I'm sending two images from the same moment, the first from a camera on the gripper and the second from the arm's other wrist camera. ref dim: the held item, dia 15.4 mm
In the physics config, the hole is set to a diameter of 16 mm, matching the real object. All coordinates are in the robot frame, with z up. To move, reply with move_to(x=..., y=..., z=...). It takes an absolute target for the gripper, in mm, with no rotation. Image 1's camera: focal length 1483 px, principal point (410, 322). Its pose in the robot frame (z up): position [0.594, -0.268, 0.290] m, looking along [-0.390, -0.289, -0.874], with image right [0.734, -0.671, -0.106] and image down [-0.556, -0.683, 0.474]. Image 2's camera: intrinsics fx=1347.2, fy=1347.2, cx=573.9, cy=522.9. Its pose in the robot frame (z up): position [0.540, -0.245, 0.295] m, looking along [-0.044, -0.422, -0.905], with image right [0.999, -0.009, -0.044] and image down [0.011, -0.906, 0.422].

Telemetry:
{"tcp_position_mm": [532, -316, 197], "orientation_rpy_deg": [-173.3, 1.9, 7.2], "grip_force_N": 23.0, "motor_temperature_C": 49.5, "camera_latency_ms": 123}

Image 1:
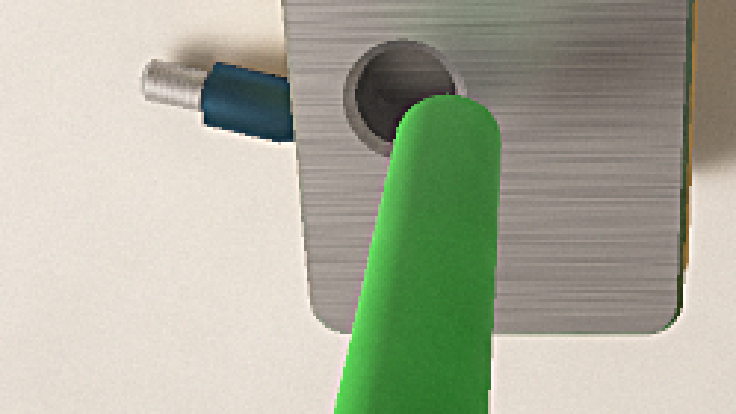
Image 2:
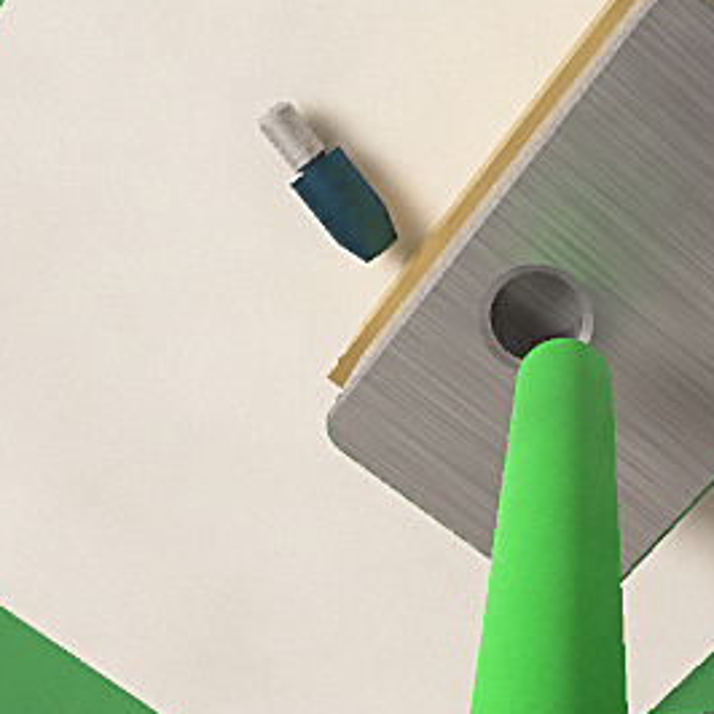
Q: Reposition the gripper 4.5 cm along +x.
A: move_to(x=577, y=-316, z=197)

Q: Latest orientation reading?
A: [-173.3, 1.9, 7.2]

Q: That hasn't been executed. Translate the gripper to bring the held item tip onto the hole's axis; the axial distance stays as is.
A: move_to(x=526, y=-310, z=197)
